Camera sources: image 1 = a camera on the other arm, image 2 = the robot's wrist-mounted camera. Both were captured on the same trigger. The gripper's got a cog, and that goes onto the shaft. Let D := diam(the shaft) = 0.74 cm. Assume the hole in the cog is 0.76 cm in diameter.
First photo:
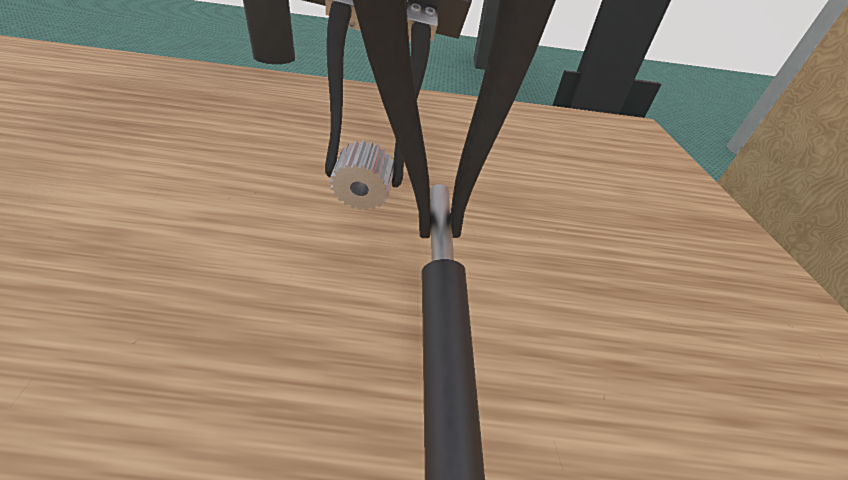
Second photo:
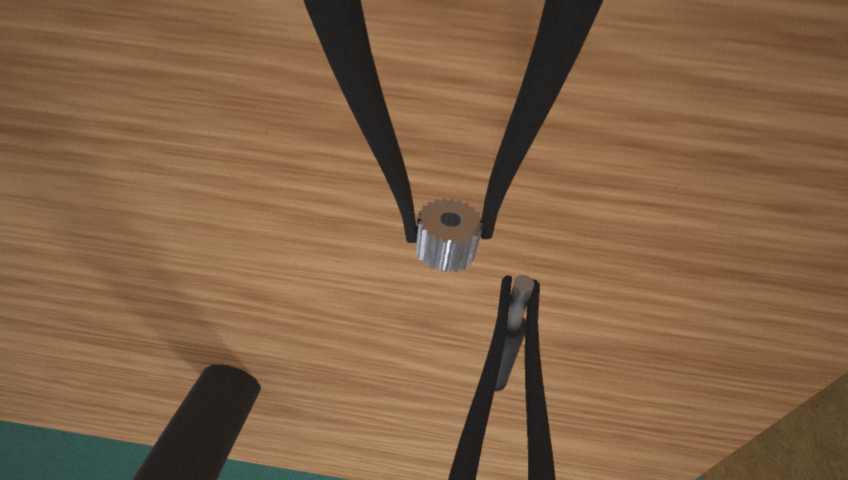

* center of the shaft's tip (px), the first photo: x=439, y=191
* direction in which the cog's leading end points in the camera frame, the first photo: [-0.09, 0.75, -0.66]
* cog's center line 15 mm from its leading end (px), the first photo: x=366, y=165
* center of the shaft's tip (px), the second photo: x=524, y=282
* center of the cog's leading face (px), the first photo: x=359, y=188
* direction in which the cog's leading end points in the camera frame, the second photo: [-0.08, 0.69, 0.72]

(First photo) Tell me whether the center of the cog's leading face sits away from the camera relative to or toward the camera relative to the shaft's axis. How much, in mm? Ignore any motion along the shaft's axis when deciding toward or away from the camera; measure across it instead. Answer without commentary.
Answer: away, 8.1 mm

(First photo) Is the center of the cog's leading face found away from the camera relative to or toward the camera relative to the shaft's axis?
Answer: away
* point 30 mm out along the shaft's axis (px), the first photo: x=436, y=138
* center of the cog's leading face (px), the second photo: x=445, y=249

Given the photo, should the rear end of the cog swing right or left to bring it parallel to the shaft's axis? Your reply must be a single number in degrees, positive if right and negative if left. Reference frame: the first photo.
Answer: -7

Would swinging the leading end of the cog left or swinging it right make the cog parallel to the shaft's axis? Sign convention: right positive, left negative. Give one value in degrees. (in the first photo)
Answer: +7
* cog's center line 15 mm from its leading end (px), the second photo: x=450, y=221
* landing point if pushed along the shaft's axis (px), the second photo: x=445, y=259
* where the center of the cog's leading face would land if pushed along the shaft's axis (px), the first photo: x=357, y=201

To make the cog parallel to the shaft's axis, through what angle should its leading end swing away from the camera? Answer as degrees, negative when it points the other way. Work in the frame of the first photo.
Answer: +6

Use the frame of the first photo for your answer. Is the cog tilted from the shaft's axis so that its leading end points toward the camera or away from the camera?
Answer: toward
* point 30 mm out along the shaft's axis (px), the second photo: x=539, y=232

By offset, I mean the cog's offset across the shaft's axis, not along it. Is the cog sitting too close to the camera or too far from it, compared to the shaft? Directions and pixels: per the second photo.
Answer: Too far

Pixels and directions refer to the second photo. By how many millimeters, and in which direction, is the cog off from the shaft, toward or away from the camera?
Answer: 5.7 mm away from the camera

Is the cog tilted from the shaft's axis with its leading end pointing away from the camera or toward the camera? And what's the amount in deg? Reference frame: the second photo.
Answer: toward, 6 degrees

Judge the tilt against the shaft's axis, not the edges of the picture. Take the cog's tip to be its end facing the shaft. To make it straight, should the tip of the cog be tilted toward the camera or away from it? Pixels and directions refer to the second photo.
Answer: The tip should be tilted 6° away from the camera.
